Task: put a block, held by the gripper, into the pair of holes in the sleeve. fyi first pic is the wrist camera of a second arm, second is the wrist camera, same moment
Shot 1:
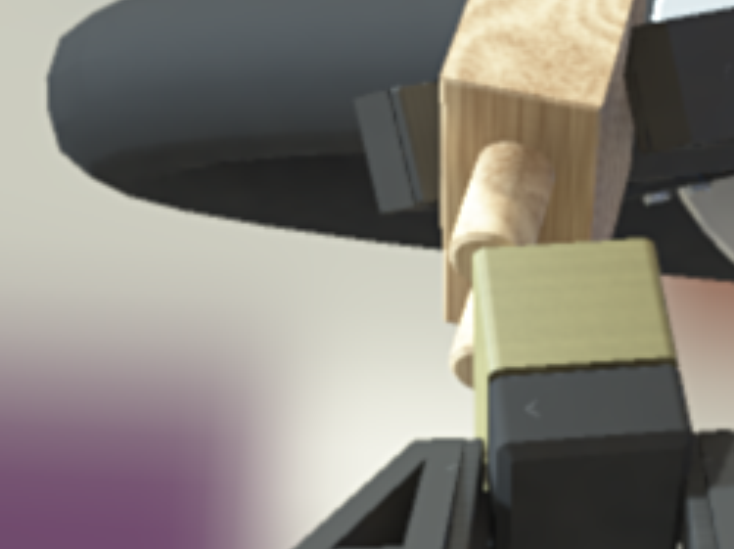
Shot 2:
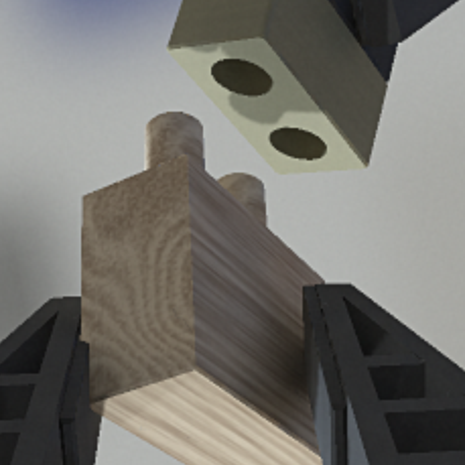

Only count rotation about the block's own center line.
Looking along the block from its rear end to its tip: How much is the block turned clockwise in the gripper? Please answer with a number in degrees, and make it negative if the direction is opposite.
-30.0
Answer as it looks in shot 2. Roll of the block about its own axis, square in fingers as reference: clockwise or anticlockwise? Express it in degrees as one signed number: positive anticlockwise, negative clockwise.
+30.0
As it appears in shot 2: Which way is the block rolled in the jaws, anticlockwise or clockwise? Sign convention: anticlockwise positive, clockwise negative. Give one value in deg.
+30.0
